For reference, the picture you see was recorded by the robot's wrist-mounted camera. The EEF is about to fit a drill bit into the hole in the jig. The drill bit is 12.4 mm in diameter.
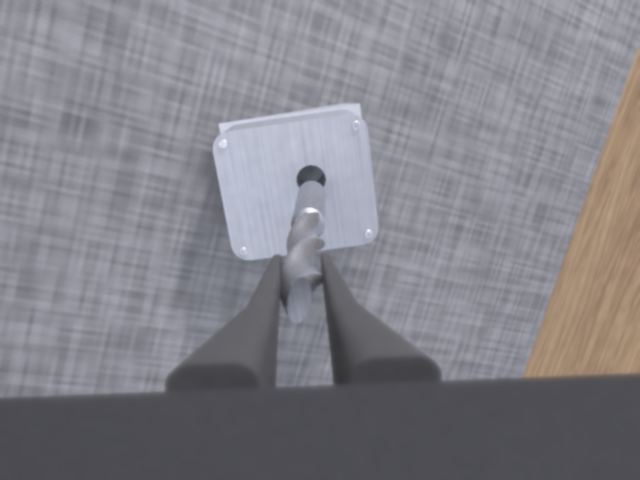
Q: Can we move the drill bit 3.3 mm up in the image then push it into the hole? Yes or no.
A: No. Swing the drill bit's back end 2° right, pivoting on its leading end. Then make that move, and slide it straight in.
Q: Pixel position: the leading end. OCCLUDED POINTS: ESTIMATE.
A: x=311, y=193
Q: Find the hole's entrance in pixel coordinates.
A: x=311, y=179
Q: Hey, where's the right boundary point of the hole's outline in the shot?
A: x=325, y=179
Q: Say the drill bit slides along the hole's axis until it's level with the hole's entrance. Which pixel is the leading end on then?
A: x=311, y=186
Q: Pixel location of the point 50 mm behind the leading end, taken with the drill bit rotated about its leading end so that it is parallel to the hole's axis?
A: x=314, y=222
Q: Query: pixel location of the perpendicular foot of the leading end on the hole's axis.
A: x=311, y=186
